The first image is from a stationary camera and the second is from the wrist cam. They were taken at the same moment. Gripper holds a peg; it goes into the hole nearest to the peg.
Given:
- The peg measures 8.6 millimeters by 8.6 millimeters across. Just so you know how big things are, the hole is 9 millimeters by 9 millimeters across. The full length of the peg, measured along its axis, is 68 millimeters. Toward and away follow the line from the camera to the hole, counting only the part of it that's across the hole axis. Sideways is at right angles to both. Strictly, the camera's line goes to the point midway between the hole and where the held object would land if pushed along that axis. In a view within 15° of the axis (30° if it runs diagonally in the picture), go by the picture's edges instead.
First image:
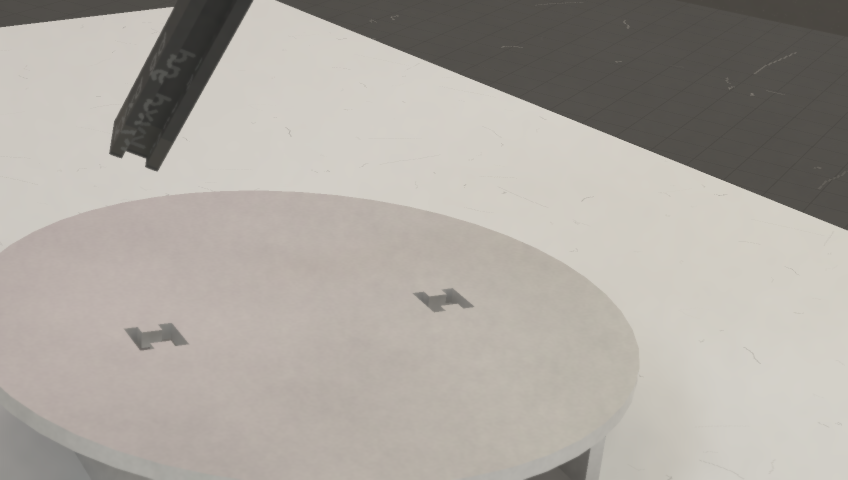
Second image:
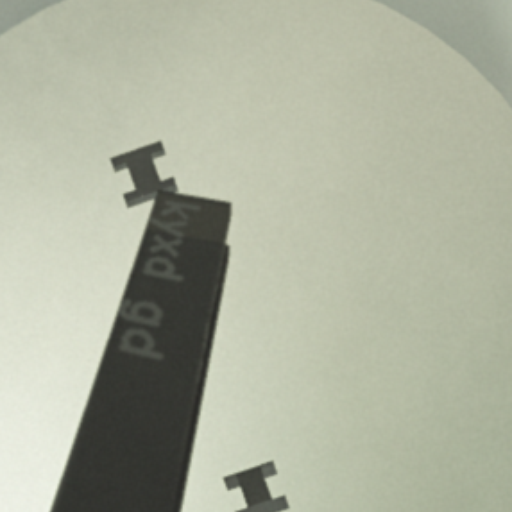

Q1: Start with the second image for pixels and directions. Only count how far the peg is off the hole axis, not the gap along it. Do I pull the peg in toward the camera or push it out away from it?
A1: Push it out away from the camera, 3.9 mm.
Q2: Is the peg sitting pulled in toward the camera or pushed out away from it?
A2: Pulled in toward the camera, 3.9 mm.
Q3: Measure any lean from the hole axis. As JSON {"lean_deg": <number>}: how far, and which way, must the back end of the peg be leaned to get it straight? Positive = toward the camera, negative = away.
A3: {"lean_deg": 10.7}
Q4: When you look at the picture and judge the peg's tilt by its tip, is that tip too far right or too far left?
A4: The tip is too far right.
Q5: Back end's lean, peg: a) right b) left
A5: b
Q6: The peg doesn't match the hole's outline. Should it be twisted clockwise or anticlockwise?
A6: anticlockwise
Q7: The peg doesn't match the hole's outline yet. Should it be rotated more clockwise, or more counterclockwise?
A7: It should be rotated more counterclockwise.
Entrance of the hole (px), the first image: (156, 336)
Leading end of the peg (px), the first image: (134, 148)
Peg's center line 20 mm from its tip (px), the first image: (181, 62)
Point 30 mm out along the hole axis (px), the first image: (163, 177)
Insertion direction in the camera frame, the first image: [-0.10, 0.92, 0.38]
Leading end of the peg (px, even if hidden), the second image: (194, 221)
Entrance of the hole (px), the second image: (144, 174)
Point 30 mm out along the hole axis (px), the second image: (175, 248)
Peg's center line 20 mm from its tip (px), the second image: (159, 356)
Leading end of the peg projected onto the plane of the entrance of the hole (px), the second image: (153, 144)
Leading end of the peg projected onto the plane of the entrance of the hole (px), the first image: (127, 332)
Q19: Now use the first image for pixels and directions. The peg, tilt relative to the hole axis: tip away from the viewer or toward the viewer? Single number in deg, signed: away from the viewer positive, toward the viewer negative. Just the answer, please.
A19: 20.9
